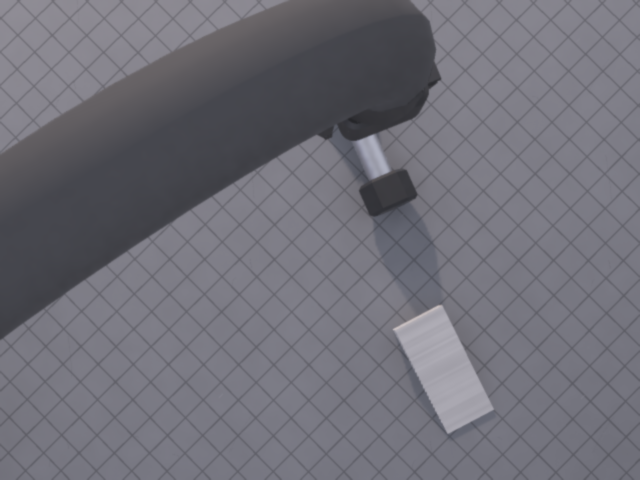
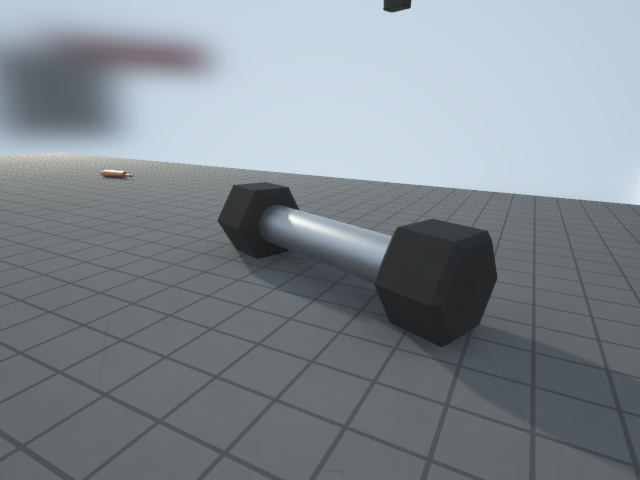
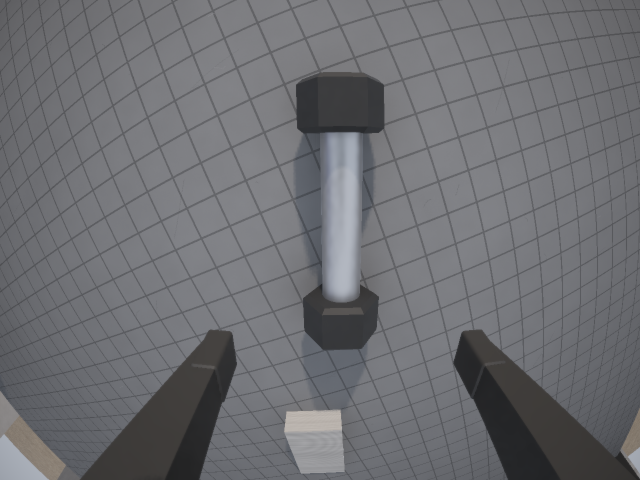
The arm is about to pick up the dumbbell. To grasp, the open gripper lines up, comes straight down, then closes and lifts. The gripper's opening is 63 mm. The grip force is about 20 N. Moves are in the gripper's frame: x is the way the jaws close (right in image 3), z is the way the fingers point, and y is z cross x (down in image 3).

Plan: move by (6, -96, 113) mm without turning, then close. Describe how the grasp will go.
It slips out as the fingers close.

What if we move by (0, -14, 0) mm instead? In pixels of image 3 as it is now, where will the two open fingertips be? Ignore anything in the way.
(229, 305) and (467, 306)

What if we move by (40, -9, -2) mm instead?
(385, 329) and (570, 315)

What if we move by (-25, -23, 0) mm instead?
(141, 269) and (382, 276)

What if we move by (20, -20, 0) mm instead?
(306, 288) and (529, 284)

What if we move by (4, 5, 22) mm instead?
(262, 323) and (441, 322)

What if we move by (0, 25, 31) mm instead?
(260, 352) and (417, 352)

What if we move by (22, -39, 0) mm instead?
(316, 212) and (549, 220)
